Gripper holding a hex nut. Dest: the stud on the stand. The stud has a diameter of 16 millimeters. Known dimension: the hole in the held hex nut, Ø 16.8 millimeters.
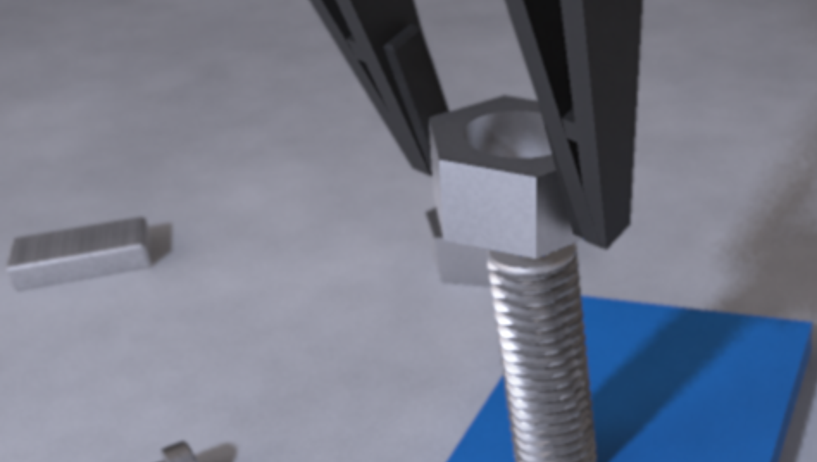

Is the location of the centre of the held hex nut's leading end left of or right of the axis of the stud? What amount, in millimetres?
1.2 mm left

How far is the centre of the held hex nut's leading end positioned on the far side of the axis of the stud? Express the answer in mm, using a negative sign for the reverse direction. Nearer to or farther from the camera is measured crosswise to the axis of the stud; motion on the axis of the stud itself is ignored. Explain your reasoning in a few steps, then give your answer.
Leading end at (520, 213), stud at (531, 247)
Gap along the axis ≈ 11.6 mm
Pushed straight on, it lands at (528, 275)
Its miss has a component of 27.9 px towards the camera
Scale that way ≈ 2.94 px/mm
Offset = 27.9 / 2.94 = 9.5 mm
=> -9.5

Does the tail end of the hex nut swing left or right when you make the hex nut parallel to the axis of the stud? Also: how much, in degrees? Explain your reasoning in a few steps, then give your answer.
Leading end at (520, 213)
10 mm back along its center line: (519, 155)
If it were straight, that would be at (513, 155)
The difference has a component of 5.9 px right
At about 6.53 px/mm, that's 5.9 / 6.53 = 0.9 mm
Its tail end leans asin(0.9 / 10) = 5° that way, so its leading end points left
=> 5 degrees left
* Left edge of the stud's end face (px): (489, 251)
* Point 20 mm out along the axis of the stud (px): (518, 138)
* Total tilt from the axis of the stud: 5 degrees
